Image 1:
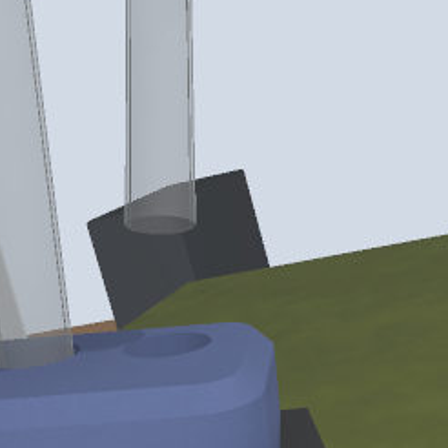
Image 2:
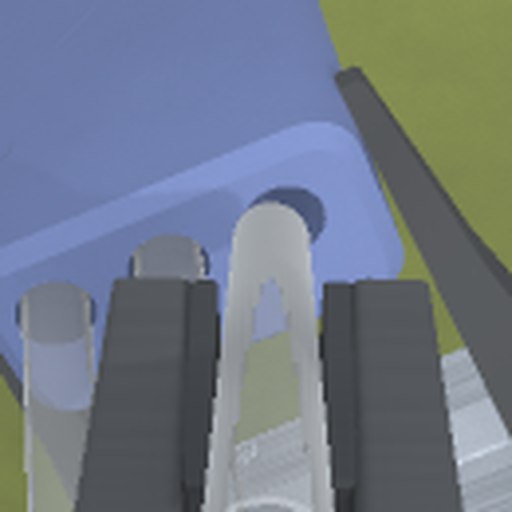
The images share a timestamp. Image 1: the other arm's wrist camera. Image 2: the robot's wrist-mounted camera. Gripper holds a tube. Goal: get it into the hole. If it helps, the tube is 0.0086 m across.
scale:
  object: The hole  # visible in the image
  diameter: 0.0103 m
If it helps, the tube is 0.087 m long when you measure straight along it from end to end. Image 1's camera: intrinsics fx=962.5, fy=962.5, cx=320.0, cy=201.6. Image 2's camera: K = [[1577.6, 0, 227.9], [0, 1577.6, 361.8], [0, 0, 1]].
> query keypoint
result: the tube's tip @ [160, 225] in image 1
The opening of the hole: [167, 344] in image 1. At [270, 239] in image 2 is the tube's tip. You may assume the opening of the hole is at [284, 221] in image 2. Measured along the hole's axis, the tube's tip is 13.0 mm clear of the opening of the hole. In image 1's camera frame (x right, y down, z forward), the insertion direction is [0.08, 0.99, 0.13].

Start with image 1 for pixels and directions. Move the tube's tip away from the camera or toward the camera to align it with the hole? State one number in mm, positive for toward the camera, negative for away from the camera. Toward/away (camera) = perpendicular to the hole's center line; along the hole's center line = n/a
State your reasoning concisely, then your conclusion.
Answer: Image 1: tip at [160, 225], hole at [167, 344]
Image 2: tip at [270, 239], hole at [284, 221]
Let g be the gap along the axis, d the offset away from image 1's camera, and s the offset to the right in image 1
s ≈ 0.7 mm
In image 1 it looks 14.6 mm out along the axis: 0.97 g + 0.26 d = 14.6
In image 2 it looks 1.7 mm out along the axis: 0.59 g - 0.76 d - 0.28 s = 1.7
Solving: g = 13.0 mm, d = 7.6 mm
Answer: 7.6
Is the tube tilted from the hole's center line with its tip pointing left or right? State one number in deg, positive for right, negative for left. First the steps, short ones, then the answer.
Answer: Tip at [160, 225]
20 mm back along its center line: [159, 75]
If it were straight, that would be at [143, 61]
The difference has a component of 15.6 px right
At about 8.12 px/mm, that's 15.6 / 8.12 = 1.9 mm
Its back end leans asin(1.9 / 20) = 5° that way, so its tip points left
Answer: -5
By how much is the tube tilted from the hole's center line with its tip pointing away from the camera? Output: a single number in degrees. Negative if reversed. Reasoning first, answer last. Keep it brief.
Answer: If it were straight, the tube would be seen about 82° from end-on
It's seen about 105° from end-on
Its back end leans 105 - 82 = 23° away from the camera, so its tip points toward the camera
Answer: -23
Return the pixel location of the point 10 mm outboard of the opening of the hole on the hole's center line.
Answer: [158, 260]
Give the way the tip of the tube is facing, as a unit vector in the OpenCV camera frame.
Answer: [0.05, 0.96, -0.28]
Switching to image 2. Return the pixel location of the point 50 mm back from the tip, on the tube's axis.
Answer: [269, 376]
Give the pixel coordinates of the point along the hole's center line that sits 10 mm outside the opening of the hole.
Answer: [296, 269]
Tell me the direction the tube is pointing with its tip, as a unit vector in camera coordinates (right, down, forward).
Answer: [0.03, -0.30, 0.95]
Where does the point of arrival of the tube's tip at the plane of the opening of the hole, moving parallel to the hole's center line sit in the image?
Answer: [255, 176]
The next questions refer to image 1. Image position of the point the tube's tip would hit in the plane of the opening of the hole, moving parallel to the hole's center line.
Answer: [171, 328]
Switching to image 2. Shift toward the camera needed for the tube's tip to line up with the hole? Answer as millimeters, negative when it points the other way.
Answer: -7.4
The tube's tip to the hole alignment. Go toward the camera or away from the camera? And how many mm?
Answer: away, 7.4 mm
